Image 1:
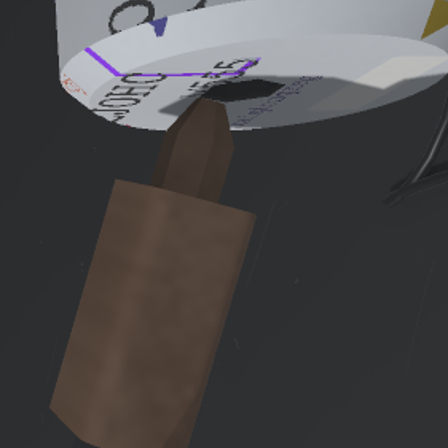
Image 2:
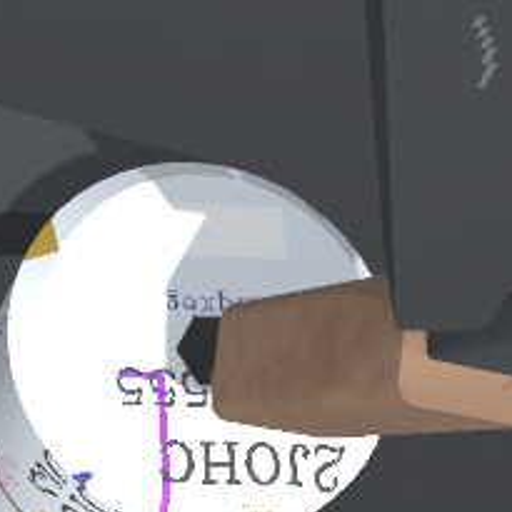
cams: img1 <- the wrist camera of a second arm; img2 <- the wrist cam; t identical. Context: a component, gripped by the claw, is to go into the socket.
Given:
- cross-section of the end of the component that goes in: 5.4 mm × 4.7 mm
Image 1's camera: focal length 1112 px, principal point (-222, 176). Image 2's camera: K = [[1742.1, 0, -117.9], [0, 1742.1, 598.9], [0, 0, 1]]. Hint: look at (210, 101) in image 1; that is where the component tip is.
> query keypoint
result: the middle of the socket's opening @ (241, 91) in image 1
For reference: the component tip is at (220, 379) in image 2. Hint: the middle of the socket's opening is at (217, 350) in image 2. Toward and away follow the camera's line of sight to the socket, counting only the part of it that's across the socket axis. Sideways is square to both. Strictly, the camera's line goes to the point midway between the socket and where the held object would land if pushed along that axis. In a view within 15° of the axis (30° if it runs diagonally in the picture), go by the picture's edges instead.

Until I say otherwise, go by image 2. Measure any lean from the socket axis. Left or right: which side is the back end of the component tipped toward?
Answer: Right
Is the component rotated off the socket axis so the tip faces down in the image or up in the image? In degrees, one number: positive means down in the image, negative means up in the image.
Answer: -15
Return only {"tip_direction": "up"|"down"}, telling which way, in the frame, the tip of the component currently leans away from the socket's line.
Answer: {"tip_direction": "up"}
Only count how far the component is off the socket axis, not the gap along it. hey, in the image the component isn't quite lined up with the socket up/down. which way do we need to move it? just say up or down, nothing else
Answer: up
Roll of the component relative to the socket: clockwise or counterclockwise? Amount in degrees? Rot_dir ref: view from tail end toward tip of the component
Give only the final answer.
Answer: 4 deg clockwise
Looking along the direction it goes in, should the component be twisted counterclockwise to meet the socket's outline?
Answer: Yes.
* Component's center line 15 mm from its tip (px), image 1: (157, 280)
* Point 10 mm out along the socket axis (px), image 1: (253, 213)
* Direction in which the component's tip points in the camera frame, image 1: [0.26, -0.96, -0.06]
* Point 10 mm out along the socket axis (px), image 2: (260, 298)
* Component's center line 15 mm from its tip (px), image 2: (344, 364)
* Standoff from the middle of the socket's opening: 0.9 mm
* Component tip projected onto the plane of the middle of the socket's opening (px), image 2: (217, 383)
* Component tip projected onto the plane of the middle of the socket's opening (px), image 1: (209, 90)
